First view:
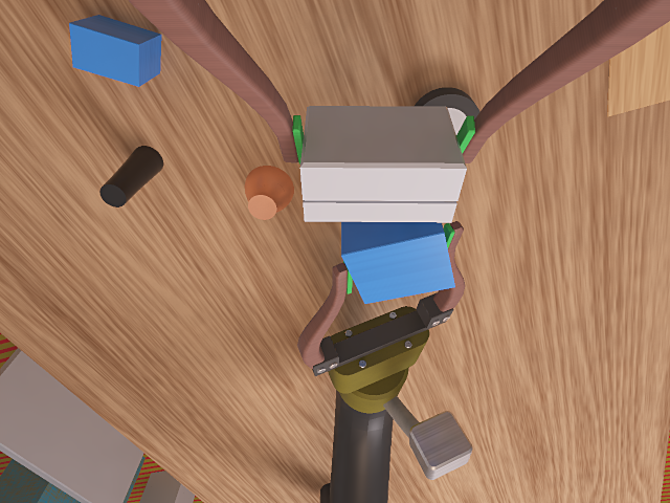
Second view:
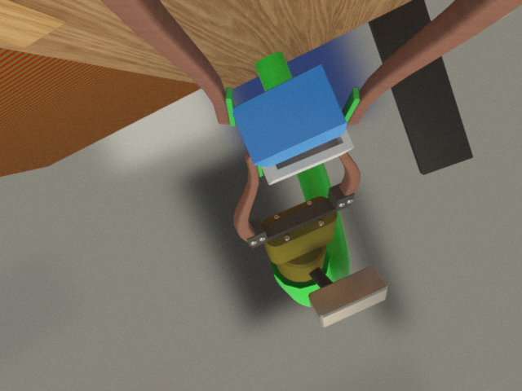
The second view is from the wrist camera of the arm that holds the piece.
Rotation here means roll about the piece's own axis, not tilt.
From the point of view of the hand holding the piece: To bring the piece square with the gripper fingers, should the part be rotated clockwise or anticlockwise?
Clockwise

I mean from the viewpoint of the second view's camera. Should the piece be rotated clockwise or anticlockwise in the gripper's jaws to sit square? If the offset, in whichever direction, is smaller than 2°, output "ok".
Clockwise

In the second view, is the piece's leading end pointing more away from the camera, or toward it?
Away

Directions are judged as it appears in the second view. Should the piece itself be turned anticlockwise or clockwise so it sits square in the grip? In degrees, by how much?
Clockwise, 23.3°

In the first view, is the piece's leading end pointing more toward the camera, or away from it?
Toward
